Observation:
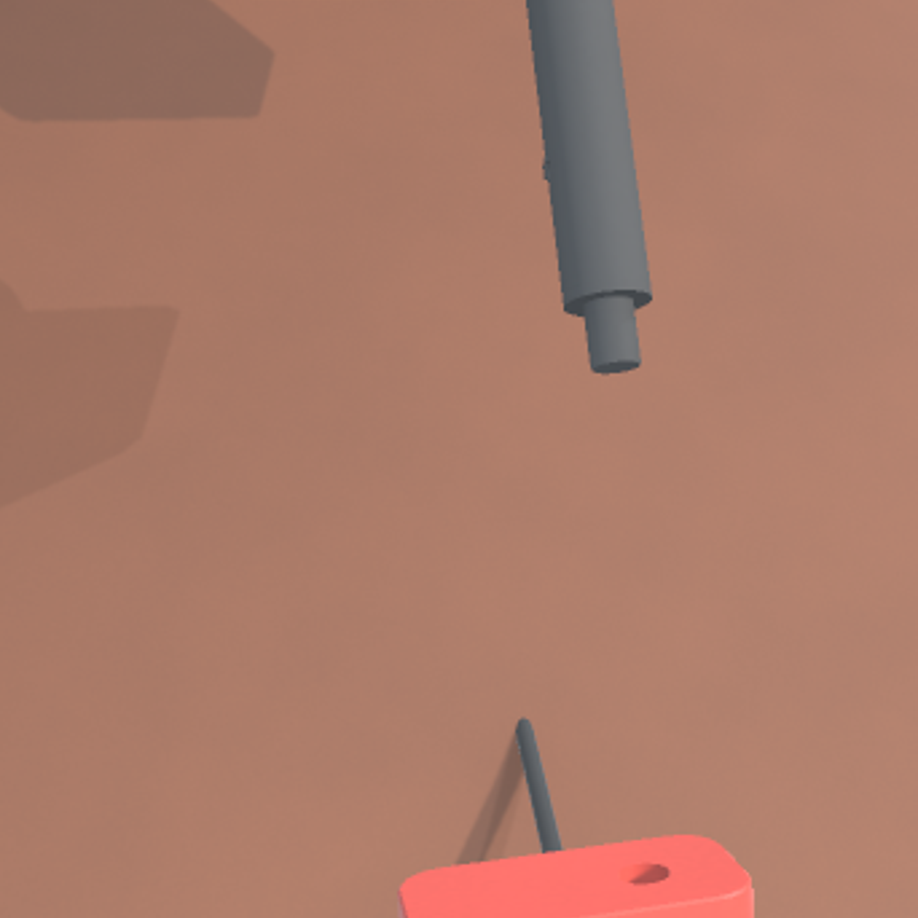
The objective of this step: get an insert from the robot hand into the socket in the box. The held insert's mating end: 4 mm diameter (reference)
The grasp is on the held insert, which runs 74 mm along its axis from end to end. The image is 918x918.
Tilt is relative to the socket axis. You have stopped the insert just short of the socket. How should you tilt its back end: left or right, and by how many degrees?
Right, 4°

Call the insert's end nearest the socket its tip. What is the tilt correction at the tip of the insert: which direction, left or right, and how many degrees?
Left, 4°

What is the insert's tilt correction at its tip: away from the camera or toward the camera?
The tip needs 16° away from the camera.

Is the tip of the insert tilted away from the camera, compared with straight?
No

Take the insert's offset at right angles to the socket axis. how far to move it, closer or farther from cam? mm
closer, 1.1 mm
